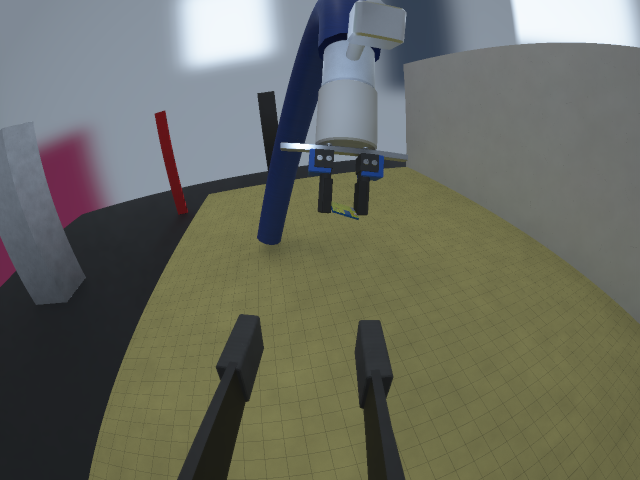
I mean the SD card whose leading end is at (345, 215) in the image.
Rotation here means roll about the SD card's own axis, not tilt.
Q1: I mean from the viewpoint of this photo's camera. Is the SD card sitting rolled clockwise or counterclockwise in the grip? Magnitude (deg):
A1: clockwise, 14 deg

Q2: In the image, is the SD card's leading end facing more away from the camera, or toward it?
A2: toward

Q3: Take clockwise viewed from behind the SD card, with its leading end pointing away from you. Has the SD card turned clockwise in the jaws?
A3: no
